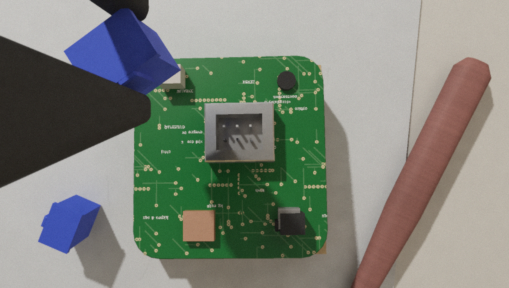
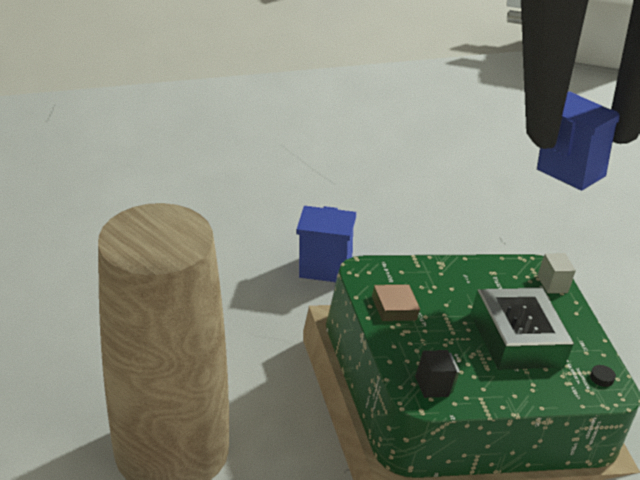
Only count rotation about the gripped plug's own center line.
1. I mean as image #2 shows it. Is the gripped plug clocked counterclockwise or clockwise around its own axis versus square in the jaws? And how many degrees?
32° counterclockwise

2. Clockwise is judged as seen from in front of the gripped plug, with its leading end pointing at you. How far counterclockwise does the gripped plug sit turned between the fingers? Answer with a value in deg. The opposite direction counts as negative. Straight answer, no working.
-32

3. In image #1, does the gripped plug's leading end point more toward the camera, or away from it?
Away

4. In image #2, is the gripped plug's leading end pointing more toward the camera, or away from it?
Away
